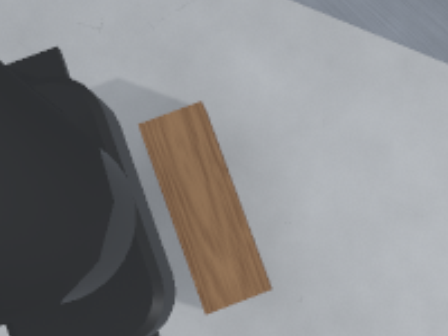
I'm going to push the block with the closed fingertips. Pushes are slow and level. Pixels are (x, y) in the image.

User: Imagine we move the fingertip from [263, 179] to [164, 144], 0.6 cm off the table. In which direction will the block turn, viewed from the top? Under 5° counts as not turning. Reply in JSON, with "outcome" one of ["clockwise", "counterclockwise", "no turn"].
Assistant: {"outcome": "counterclockwise"}

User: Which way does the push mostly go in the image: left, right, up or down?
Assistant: left
